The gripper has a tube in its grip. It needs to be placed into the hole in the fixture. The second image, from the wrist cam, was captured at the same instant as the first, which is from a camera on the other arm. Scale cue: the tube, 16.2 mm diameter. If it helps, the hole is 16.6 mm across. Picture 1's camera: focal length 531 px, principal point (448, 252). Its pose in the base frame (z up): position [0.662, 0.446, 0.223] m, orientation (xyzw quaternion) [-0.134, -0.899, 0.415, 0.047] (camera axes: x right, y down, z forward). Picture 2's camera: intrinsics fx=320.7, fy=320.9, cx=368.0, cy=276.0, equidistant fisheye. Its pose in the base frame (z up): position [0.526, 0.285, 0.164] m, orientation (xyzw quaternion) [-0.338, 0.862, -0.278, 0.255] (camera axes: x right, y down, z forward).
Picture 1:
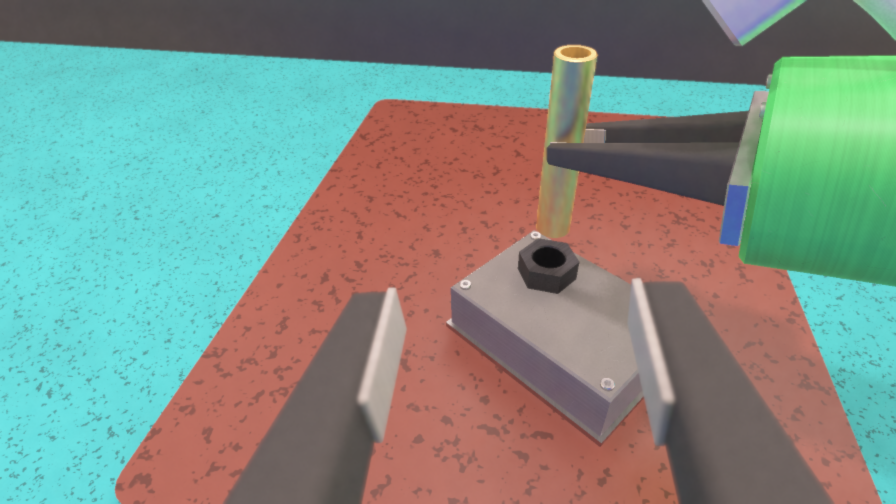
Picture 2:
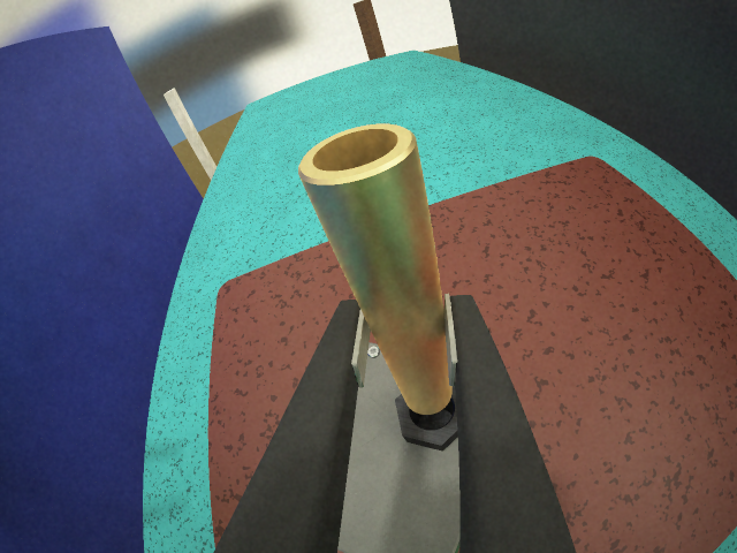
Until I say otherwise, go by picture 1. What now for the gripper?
It's lined up and straight, so push it straight in.
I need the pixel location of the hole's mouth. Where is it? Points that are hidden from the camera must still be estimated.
(548, 256)
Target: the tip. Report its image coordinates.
(552, 227)
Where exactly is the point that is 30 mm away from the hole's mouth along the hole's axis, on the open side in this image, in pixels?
(555, 208)
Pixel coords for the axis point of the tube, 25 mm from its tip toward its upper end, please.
(558, 184)
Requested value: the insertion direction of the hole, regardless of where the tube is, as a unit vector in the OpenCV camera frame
[0.03, 0.76, 0.65]
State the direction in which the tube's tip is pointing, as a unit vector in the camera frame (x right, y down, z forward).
[0.03, 0.76, 0.65]
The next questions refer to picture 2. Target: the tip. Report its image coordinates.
(427, 391)
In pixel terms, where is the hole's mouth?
(431, 408)
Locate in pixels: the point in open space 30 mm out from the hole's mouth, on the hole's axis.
(423, 379)
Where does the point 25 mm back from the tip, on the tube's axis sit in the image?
(418, 359)
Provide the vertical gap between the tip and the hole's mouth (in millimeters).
18.8
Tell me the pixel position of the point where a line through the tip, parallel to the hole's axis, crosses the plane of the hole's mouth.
(432, 408)
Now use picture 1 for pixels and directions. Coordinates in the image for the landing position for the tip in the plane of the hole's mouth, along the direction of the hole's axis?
(549, 256)
